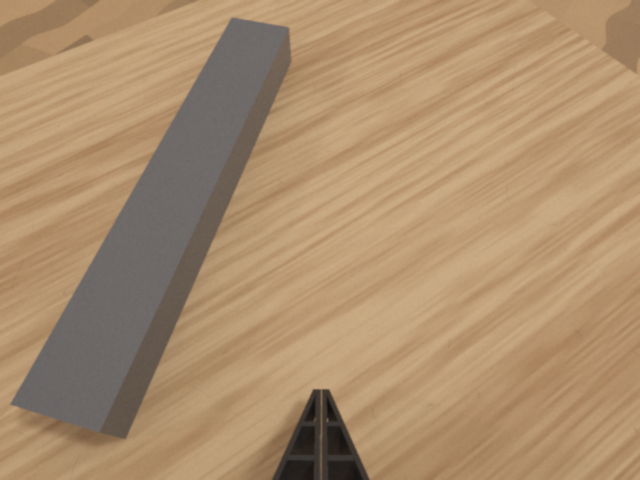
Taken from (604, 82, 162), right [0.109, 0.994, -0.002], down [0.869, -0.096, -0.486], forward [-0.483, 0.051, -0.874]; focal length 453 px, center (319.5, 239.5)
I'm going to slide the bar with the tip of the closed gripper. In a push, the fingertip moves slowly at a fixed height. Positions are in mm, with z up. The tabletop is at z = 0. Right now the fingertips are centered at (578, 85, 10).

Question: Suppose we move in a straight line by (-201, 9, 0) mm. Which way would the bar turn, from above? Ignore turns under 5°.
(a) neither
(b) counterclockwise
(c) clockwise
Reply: a
